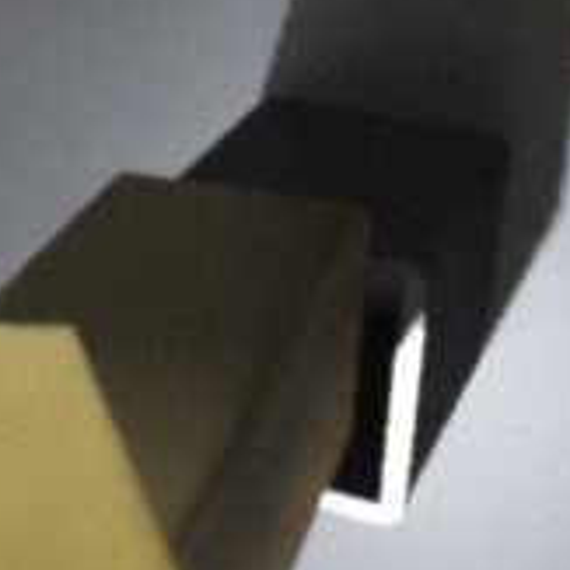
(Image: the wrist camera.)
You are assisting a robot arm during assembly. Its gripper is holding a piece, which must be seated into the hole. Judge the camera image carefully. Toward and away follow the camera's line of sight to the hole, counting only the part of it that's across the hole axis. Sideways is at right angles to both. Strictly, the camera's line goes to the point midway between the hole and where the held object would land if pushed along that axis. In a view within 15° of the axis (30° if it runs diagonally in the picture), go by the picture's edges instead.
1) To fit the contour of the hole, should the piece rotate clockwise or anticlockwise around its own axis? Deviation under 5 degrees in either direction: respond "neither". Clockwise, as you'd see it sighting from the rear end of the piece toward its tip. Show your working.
Across its tip, its midline runs from (107, 289) to (360, 331)
Matched to the hole, that would run from (107, 288) to (360, 332)
So it's rolled about 0°
Final answer: neither
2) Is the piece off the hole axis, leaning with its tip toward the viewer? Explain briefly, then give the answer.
Tip at (230, 309)
20 mm back along its center line: (149, 432)
If it were straight, that would be at (115, 444)
The difference has a component of 28.8 px toward the viewer
At about 11.44 px/mm, that's 28.8 / 11.44 = 2.5 mm
Its rear end leans asin(2.5 / 20) = 7° that way, so its tip points away from the viewer
Final answer: no
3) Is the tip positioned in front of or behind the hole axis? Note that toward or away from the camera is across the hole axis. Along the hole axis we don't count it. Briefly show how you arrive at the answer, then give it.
Tip at (230, 309), hole at (267, 367)
Gap along the axis ≈ 2.7 mm
Pushed straight in, it lands at (243, 294)
Its miss has a component of 42.6 px toward the viewer
Scale that way ≈ 10.33 px/mm
Offset = 42.6 / 10.33 = 4.1 mm
Final answer: in front
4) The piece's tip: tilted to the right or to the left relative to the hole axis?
left
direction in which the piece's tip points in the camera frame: [0.33, -0.36, 0.87]
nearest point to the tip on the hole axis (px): (254, 384)
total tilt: 8 degrees
